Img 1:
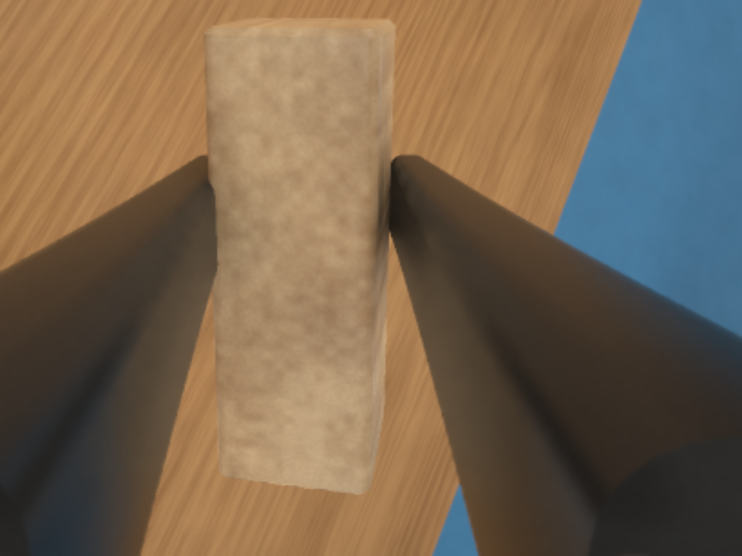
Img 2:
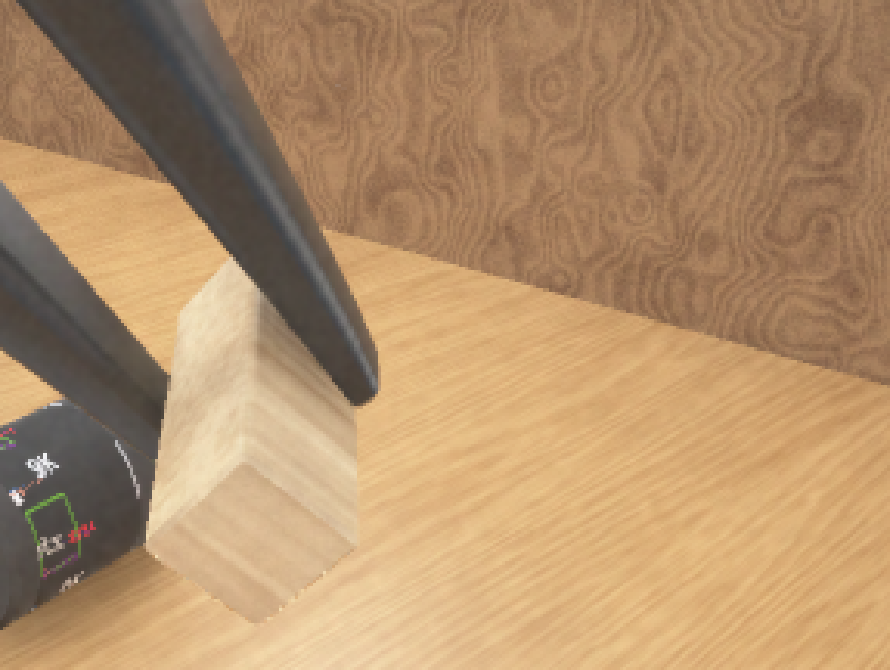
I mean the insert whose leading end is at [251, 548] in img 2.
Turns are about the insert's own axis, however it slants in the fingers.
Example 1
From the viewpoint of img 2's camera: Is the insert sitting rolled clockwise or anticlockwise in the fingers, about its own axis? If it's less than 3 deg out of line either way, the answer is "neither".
Anticlockwise

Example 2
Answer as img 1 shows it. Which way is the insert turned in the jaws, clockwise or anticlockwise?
Clockwise
